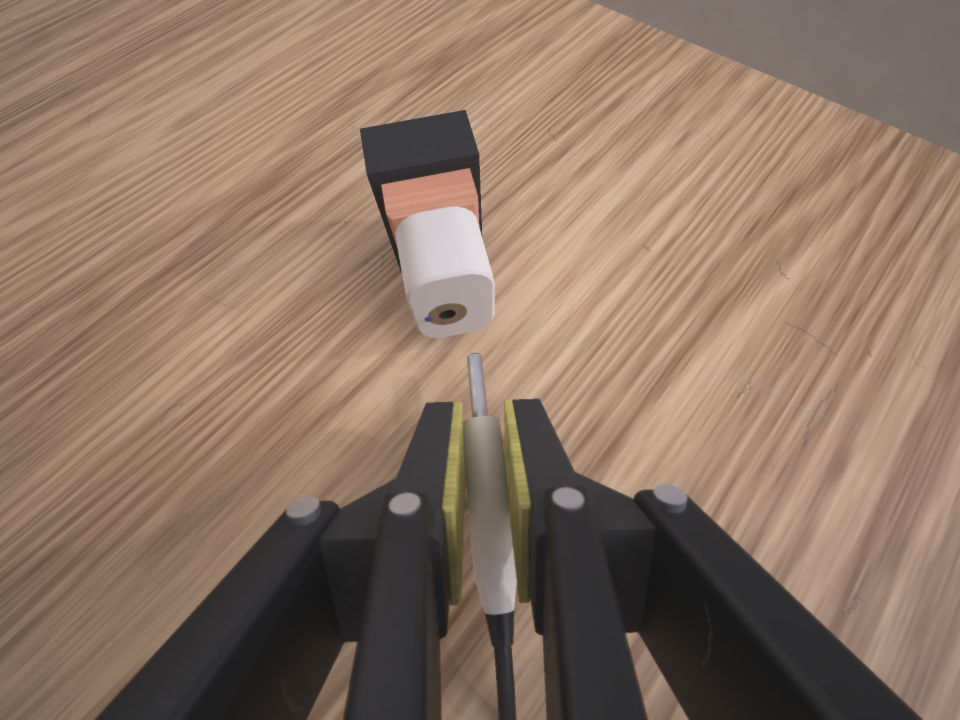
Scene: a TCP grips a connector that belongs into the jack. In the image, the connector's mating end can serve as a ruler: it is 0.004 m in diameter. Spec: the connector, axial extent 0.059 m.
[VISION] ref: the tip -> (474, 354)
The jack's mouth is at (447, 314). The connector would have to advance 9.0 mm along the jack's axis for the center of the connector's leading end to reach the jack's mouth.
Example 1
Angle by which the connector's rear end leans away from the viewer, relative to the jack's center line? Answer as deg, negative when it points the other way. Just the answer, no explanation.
1
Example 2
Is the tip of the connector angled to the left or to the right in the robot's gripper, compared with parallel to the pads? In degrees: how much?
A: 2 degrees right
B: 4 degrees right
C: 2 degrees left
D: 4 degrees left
D
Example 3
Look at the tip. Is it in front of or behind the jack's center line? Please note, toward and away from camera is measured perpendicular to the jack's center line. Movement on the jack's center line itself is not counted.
behind
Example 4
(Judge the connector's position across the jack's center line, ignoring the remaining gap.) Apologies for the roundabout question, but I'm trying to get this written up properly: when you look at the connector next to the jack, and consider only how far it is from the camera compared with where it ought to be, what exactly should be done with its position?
Move it closer to the camera
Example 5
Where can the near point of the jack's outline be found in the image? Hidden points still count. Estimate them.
(446, 310)
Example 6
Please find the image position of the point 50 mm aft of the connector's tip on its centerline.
(494, 562)
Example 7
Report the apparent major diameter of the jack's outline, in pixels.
17 px
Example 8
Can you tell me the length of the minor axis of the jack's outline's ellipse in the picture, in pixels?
9 px
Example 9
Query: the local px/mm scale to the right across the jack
3.9
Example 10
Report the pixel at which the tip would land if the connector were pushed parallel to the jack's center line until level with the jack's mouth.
(467, 325)
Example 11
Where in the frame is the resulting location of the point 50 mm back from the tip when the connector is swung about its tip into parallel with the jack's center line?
(522, 558)
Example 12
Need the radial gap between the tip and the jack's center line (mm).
9.4 mm
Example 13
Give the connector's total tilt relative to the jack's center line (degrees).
7 degrees
